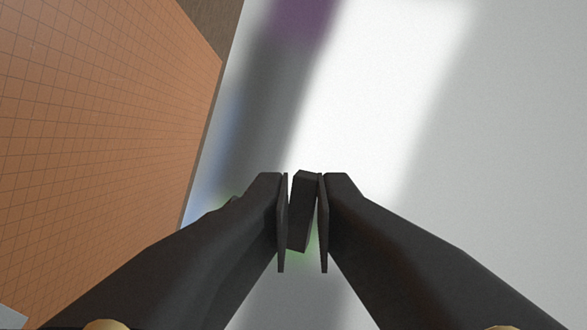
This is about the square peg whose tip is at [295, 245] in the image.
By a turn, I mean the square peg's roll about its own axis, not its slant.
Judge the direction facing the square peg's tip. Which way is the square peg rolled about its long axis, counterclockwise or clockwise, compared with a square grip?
Counterclockwise
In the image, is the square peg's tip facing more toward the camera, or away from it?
Away
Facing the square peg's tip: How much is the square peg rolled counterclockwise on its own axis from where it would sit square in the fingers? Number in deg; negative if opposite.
+13
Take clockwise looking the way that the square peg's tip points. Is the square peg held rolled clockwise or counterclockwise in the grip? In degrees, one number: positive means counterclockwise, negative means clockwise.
-13
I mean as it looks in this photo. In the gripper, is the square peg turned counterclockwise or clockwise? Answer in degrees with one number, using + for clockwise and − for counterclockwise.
+13
